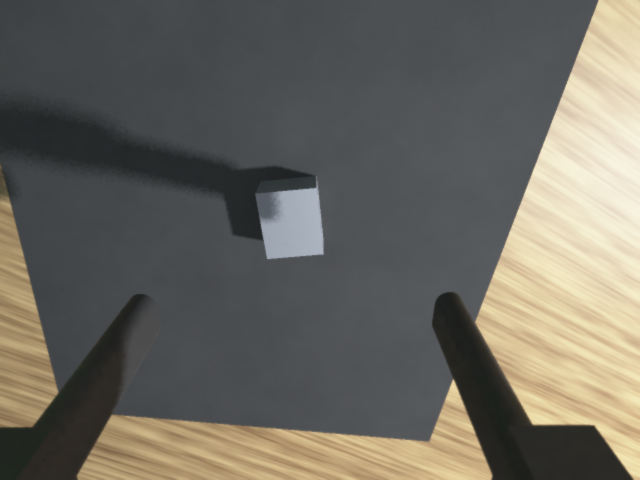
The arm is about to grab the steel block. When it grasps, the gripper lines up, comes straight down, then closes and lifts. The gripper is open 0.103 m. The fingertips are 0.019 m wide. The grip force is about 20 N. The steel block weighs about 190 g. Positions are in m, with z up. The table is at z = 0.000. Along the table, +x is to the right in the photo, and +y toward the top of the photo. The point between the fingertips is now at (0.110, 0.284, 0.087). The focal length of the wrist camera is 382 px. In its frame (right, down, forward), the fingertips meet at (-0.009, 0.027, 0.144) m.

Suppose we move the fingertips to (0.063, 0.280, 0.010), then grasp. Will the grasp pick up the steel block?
No.

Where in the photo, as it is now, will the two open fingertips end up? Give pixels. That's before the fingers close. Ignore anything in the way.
(128, 235) and (312, 233)

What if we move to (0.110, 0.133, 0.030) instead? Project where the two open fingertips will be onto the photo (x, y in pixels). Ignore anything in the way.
(231, 440) and (381, 439)

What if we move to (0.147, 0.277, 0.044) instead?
(271, 270) and (484, 269)

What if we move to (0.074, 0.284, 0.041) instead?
(120, 255) and (333, 253)

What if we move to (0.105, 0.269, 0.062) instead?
(173, 306) and (401, 304)

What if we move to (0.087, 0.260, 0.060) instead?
(140, 318) and (361, 317)

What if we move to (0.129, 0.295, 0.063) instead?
(220, 257) and (465, 255)

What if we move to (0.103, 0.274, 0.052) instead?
(176, 285) and (395, 283)
